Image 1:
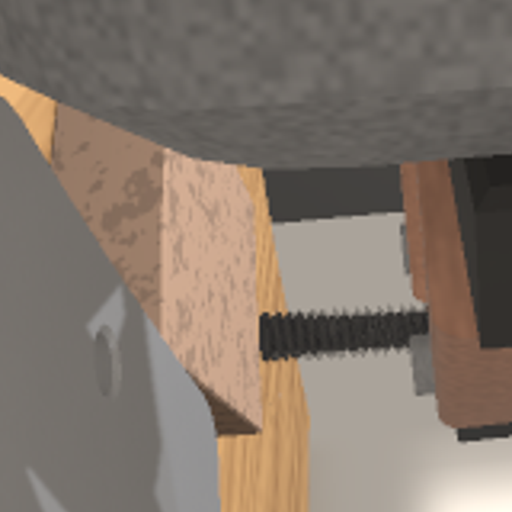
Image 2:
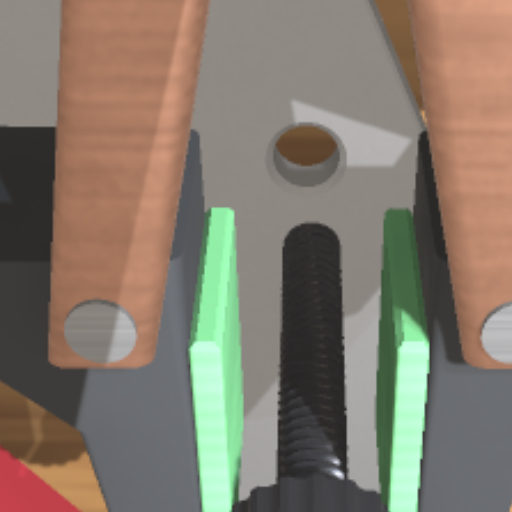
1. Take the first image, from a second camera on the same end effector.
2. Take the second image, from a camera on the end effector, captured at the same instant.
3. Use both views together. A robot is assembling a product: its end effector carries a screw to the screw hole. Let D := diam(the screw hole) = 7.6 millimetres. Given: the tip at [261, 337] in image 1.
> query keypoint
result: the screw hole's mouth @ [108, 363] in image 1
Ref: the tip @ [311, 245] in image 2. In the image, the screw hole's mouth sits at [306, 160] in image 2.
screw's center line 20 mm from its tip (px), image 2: [312, 376]
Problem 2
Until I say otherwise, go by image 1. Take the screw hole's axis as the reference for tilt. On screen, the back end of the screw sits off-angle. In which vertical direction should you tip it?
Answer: Up
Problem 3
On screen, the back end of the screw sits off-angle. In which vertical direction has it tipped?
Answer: Down
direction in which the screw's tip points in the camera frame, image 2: [-0.02, -0.72, 0.69]
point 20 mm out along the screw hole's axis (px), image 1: [268, 347]
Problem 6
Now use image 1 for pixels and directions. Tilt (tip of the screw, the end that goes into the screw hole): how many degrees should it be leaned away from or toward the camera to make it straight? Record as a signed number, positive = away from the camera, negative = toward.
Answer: 2°
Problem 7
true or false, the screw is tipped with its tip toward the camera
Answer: true
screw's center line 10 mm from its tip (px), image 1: [347, 333]
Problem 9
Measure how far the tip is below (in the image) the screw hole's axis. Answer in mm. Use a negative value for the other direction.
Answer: -1.2
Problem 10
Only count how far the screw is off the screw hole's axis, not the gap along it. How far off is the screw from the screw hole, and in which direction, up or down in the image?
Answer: 1.2 mm up
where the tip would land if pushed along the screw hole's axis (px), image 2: [311, 151]
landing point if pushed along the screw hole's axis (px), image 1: [106, 353]
